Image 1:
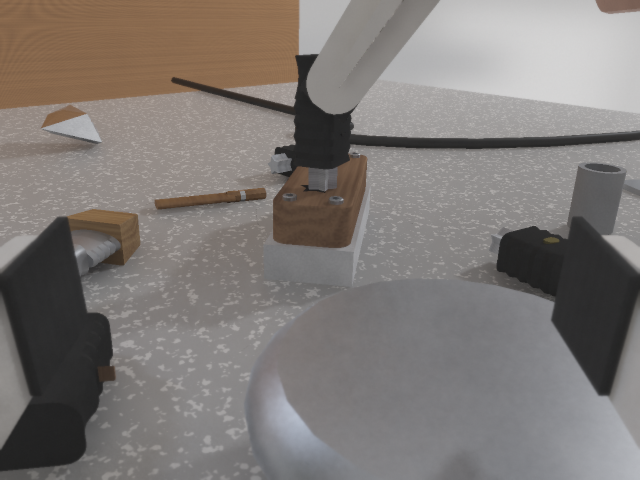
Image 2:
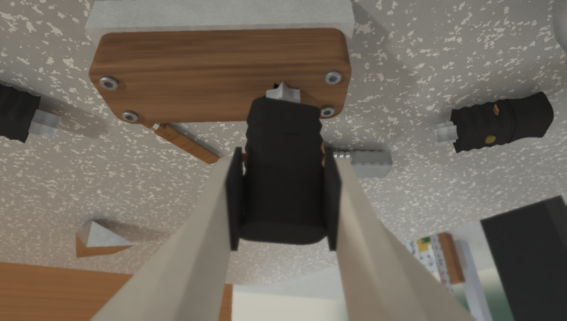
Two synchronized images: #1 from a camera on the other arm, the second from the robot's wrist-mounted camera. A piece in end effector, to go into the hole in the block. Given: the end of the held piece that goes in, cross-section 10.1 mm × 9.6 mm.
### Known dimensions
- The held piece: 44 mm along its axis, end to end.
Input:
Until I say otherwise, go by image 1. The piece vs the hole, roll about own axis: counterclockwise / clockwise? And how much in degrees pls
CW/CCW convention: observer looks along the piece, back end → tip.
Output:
clockwise, 16°

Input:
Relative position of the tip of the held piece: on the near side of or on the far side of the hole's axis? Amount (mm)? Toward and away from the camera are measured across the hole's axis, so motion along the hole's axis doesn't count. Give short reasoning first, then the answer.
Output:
Image 1: tip at (321, 187), hole at (316, 187)
Image 2: tip at (283, 93), hole at (281, 96)
Let g be the gap along the axis, d the offset away from image 1's camera, and s the offset to the right in image 1
s ≈ 1.8 mm
In image 1 it looks 0.1 mm out along the axis: 0.96 g + 0.29 d = 0.1
In image 2 it looks 0.5 mm across the axis (right is positive): -0.99 d - 0.12 s = 0.5
Solving: g = 0.3 mm, d = -0.7 mm
Answer: near side, 0.7 mm

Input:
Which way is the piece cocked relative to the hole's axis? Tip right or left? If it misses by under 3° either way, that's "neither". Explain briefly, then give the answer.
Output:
Tip at (321, 187)
20 mm back along its center line: (323, 130)
If it were straight, that would be at (323, 130)
The difference has a component of 0.3 px left
At about 2.97 px/mm, that's 0.3 / 2.97 = 0.1 mm
Its back end leans asin(0.1 / 20) = 0° that way
Answer: neither
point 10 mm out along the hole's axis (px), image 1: (317, 159)
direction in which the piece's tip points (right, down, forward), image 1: [-0.02, 0.94, 0.34]
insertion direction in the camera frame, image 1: [-0.03, 0.93, 0.37]
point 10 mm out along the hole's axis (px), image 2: (282, 122)
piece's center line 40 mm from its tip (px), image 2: (283, 218)
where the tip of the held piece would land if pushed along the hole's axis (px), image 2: (283, 92)
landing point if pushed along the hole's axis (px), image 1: (321, 188)

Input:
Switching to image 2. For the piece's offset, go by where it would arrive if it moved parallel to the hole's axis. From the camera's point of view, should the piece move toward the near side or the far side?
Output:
Toward the far side.
